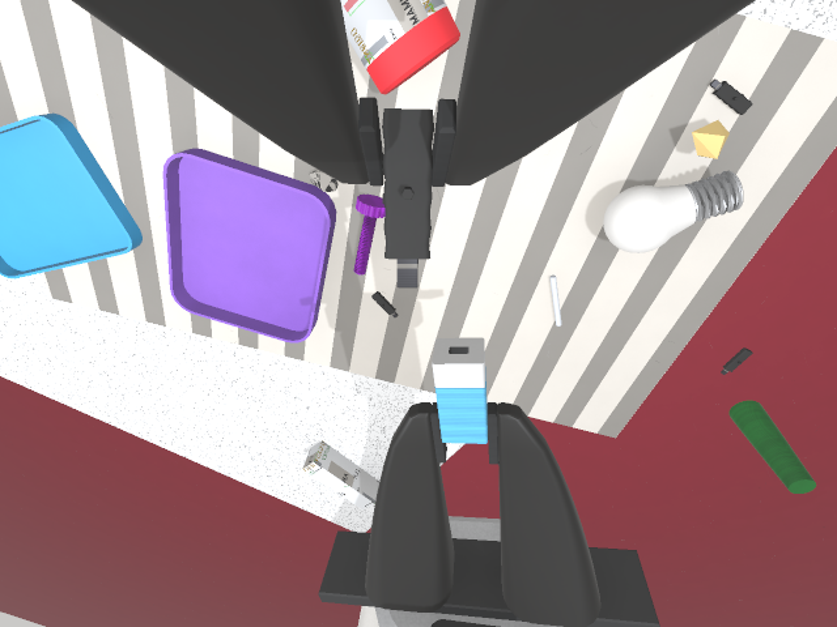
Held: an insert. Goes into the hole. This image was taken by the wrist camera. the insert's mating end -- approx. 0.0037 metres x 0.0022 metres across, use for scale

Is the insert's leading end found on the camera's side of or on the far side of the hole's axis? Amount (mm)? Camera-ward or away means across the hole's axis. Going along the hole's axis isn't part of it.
camera's side, 5.3 mm

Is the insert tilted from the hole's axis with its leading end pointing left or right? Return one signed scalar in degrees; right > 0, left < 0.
-7.8

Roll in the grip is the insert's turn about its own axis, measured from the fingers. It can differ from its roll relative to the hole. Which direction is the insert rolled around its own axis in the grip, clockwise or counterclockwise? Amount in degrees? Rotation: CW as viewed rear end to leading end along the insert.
Unclear from this view: somewhere between 23.0° clockwise and 6.0° counterclockwise. I'd look again from closer, or from another side.

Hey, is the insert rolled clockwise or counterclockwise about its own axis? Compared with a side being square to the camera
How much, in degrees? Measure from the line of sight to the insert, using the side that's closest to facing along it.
Can't tell exactly from this view: probably between 11.0° clockwise and 18.0° counterclockwise. A closer look or another angle would help.

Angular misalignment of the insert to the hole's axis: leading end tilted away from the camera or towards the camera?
towards

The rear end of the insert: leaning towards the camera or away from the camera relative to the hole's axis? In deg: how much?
away, 7.9°

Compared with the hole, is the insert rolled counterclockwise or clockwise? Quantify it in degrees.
Unclear from this view: somewhere between 4.0° counterclockwise and 33.0° counterclockwise. I'd look again from closer, or from another side.

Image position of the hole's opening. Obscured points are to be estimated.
(458, 350)

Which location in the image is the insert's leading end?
(407, 285)

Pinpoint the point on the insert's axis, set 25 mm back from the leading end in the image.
(408, 132)

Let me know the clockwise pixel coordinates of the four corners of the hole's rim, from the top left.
(449, 346), (468, 346), (468, 354), (448, 354)

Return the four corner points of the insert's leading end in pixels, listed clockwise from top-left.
(397, 283), (417, 283), (417, 288), (396, 287)

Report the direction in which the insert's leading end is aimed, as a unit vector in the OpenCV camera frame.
[-0.02, 0.92, 0.39]

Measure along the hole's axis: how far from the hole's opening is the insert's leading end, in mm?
19.4 mm

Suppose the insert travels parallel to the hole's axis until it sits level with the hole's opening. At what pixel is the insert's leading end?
(419, 370)
